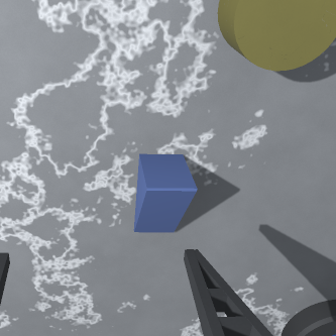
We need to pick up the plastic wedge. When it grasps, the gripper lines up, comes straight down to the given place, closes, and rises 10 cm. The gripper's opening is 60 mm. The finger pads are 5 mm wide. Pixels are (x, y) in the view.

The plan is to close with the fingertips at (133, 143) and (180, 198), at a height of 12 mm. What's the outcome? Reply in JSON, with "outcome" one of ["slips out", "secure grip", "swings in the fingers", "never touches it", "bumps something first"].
{"outcome": "bumps something first"}
